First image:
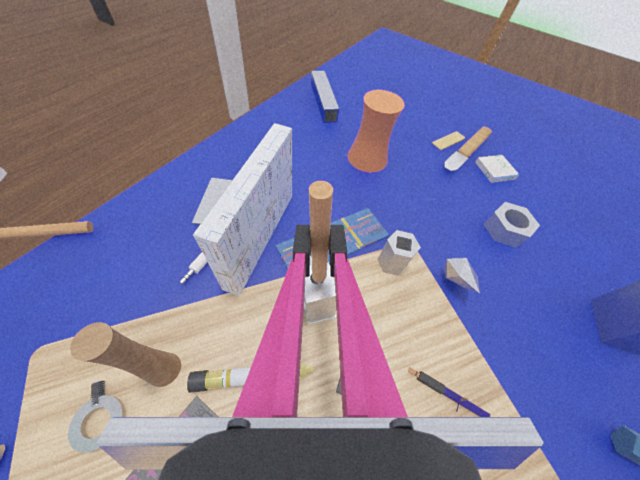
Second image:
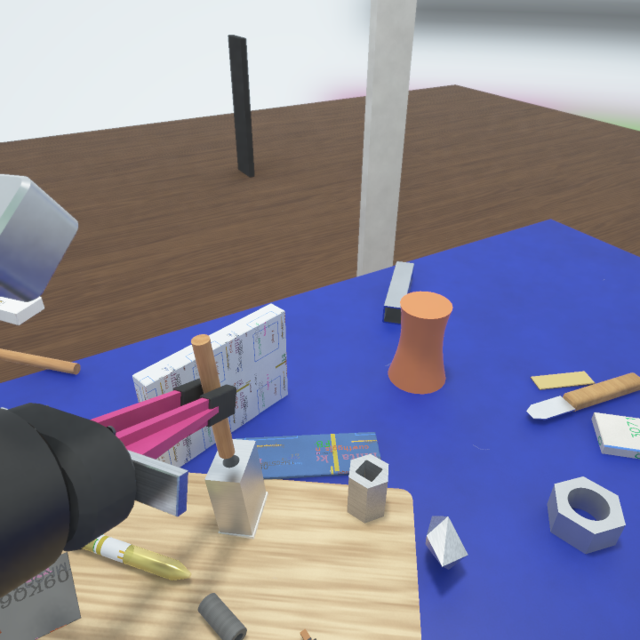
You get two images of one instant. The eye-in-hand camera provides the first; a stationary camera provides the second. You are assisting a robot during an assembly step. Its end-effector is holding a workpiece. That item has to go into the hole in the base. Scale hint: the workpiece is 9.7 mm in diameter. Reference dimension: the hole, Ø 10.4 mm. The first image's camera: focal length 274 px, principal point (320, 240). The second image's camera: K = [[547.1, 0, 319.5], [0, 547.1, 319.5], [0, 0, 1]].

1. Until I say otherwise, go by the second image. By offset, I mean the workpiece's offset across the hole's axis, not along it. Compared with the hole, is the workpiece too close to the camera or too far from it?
Too close

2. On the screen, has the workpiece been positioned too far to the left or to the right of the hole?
It has been positioned too far to the left.

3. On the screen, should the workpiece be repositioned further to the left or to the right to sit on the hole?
It should be repositioned further to the right.

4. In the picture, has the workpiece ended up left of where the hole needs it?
Yes
